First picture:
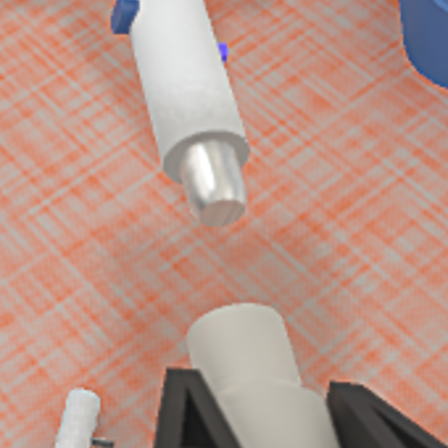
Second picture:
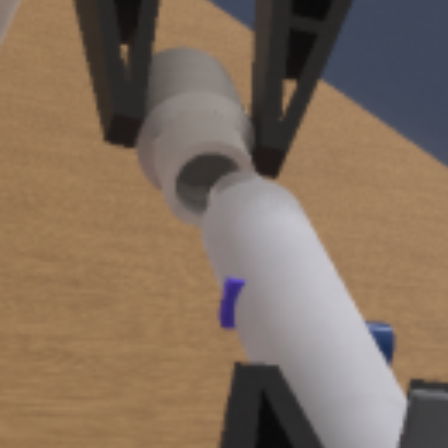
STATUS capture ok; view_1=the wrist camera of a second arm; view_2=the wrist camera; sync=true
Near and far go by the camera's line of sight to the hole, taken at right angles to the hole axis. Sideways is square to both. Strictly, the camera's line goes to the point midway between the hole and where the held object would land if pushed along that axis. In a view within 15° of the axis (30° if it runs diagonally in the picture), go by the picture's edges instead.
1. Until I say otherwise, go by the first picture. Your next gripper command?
Move the held object 1.8 mm to the left and 3.7 mm away from the viewer. Then guide it straight in.
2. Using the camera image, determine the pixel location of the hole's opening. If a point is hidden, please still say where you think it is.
(234, 331)
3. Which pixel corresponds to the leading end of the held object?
(221, 213)
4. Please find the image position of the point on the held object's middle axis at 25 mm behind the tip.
(171, 34)
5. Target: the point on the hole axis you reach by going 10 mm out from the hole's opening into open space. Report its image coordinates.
(212, 246)
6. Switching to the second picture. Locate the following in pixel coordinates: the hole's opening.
(209, 184)
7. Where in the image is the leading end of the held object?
(237, 195)
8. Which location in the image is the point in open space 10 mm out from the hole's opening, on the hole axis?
(226, 230)
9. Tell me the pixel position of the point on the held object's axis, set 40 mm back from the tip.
(350, 438)
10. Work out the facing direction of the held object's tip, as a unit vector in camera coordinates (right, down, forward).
[-0.05, -0.29, 0.95]
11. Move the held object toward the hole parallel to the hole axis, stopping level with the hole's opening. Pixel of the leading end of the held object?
(218, 146)
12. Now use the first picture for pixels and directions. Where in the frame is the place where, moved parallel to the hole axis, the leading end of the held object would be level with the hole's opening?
(247, 306)
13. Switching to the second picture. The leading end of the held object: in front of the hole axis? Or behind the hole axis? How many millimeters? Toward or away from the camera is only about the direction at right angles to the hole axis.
in front, 3.6 mm
